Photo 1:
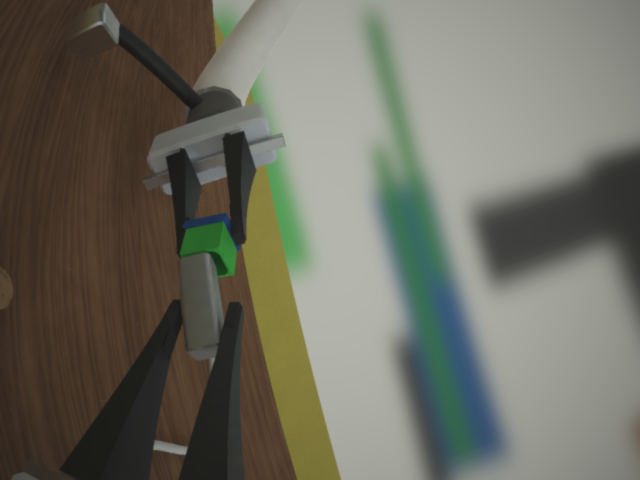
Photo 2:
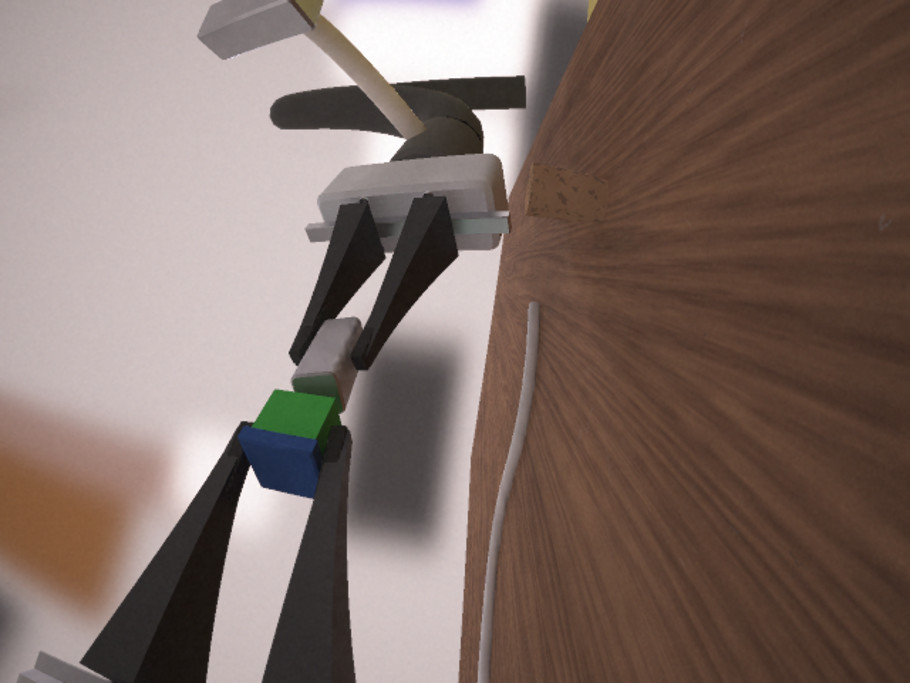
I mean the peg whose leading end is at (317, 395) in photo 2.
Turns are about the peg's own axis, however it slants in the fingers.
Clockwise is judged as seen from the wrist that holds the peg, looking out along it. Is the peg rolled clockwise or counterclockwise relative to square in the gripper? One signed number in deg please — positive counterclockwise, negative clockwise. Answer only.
-0.8
